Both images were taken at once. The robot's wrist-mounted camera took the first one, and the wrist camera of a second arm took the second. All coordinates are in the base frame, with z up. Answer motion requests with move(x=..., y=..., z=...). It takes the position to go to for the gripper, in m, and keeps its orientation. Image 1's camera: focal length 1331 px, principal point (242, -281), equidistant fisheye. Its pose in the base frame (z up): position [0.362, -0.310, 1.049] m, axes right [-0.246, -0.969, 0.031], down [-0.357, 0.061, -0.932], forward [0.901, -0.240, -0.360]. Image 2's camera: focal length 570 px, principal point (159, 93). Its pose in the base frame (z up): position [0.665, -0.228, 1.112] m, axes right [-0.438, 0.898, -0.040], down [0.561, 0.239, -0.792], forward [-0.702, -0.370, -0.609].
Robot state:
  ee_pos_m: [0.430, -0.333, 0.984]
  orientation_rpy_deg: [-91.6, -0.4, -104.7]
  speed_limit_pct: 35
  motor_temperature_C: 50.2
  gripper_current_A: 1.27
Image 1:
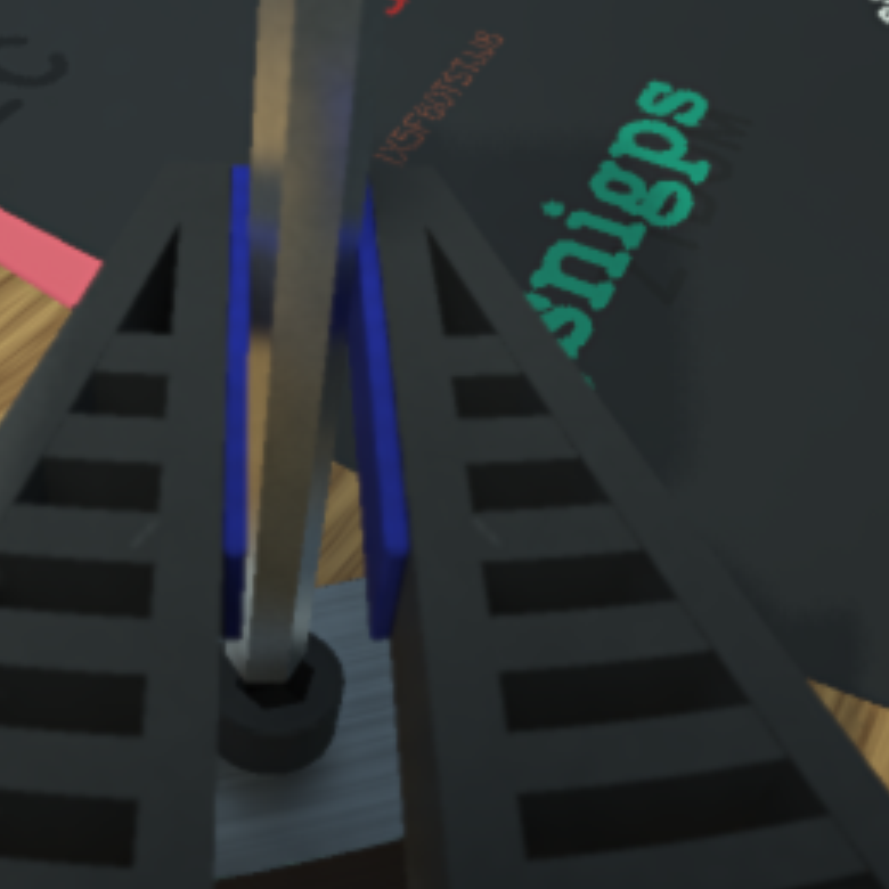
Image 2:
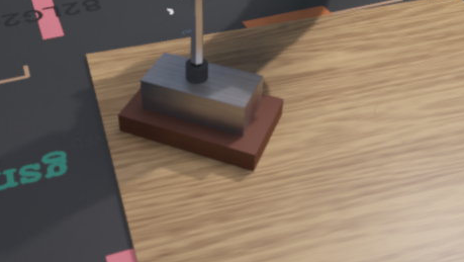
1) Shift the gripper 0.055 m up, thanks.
move(x=0.430, y=-0.333, z=1.039)

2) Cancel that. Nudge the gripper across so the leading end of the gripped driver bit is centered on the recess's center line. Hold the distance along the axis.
move(x=0.429, y=-0.334, z=0.984)
